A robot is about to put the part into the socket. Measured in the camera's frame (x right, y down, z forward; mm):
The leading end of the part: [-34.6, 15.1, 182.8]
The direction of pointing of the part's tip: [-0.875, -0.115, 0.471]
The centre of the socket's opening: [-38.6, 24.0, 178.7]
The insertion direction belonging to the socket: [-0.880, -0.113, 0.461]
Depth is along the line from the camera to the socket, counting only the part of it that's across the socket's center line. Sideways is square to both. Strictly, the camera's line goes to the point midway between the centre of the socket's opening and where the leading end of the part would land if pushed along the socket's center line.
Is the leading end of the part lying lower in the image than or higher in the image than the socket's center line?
Higher

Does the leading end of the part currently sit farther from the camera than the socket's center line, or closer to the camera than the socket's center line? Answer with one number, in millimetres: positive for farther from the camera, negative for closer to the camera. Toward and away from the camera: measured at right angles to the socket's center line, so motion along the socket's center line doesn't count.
3.3

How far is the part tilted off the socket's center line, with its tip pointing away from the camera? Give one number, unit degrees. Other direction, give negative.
1
